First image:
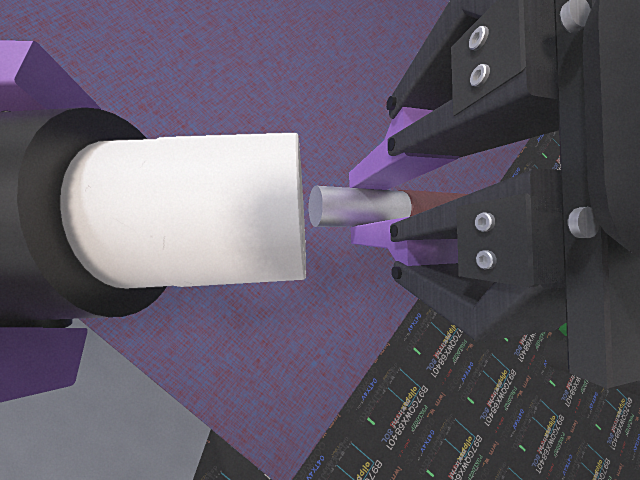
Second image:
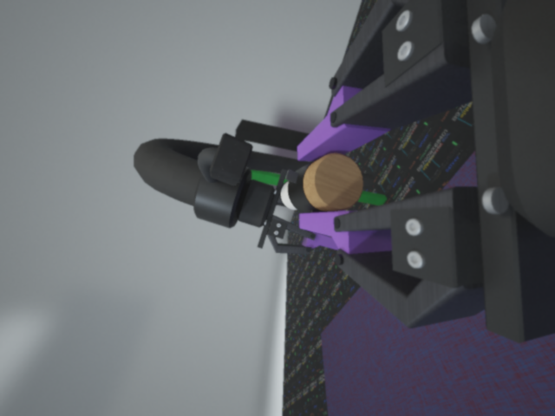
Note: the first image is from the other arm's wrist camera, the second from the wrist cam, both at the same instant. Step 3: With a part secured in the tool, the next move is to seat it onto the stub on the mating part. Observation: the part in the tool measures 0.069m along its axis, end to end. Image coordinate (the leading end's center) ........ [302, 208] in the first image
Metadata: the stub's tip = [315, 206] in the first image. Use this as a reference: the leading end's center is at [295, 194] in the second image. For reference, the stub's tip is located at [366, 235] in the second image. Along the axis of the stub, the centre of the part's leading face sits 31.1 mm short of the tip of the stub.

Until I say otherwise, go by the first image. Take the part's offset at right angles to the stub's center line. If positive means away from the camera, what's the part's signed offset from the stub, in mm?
-78.0 mm

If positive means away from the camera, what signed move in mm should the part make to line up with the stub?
+78.0 mm

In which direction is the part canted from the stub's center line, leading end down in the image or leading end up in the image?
Up

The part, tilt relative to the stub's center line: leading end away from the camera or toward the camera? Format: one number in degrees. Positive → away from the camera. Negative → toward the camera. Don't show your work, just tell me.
-18

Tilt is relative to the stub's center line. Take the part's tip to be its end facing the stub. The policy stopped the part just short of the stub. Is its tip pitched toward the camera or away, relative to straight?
Its tip is pitched toward the camera.
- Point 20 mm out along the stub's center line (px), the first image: [277, 205]
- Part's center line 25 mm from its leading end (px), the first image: [164, 215]
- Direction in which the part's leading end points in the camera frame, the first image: [1.00, -0.05, 0.04]
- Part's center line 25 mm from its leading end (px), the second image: [307, 191]
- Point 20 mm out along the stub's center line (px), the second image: [374, 236]
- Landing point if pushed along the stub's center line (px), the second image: [294, 200]
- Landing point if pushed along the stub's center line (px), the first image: [430, 212]

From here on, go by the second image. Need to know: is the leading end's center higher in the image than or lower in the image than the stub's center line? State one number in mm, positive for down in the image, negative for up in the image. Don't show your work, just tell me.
-35.4

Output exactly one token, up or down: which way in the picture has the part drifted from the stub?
up
